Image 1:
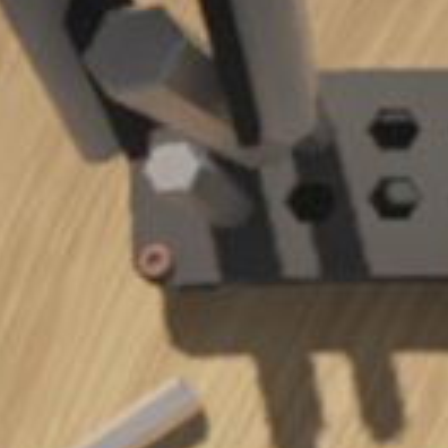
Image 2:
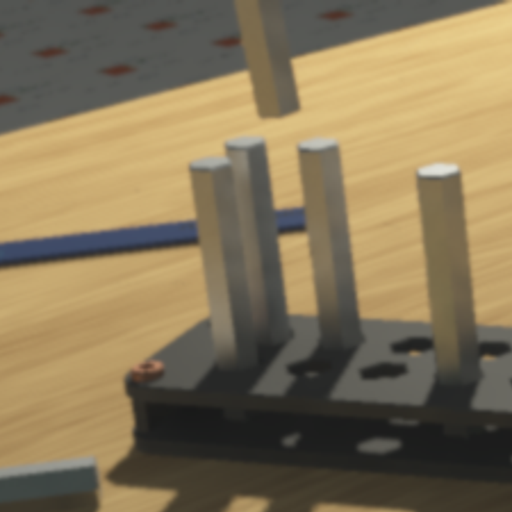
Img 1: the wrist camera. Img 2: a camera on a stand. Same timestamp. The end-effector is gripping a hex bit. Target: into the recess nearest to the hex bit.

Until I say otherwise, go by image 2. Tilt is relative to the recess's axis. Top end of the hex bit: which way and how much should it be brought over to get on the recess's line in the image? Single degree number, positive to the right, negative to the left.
4°
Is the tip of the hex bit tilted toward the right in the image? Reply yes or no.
yes
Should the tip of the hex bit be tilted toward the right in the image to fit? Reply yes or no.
no
